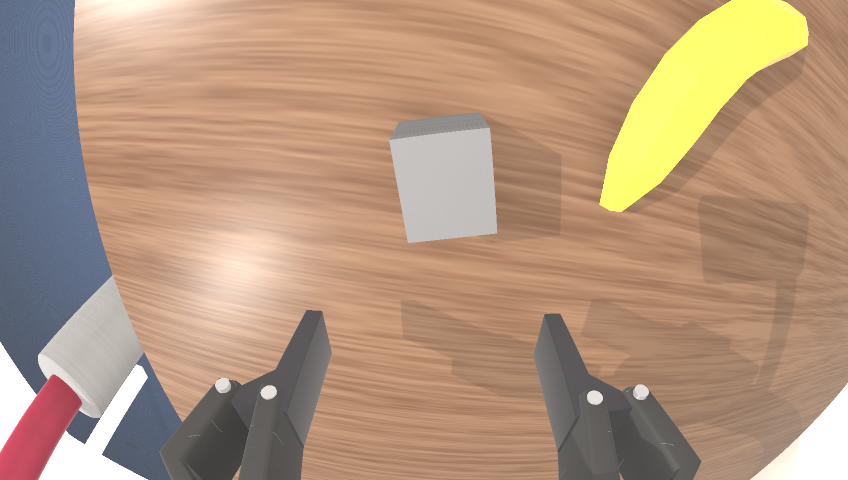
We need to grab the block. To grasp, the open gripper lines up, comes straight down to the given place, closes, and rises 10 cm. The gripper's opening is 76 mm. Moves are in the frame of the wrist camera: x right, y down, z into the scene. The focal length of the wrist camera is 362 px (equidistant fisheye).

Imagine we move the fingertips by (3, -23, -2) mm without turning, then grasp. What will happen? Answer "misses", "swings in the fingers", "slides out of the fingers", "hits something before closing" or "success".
misses
